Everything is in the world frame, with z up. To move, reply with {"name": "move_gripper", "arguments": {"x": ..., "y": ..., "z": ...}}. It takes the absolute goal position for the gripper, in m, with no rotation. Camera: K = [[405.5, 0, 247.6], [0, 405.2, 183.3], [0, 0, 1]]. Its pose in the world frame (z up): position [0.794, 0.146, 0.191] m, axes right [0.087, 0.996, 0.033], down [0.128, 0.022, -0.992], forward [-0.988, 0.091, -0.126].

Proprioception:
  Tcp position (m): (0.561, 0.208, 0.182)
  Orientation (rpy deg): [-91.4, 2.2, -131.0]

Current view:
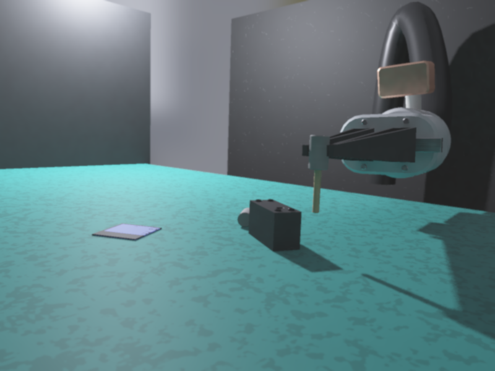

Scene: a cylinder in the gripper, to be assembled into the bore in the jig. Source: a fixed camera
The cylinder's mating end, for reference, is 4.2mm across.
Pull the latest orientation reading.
[-91.4, 2.2, -131.0]
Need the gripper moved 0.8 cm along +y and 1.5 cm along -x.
{"name": "move_gripper", "arguments": {"x": 0.546, "y": 0.216, "z": 0.182}}
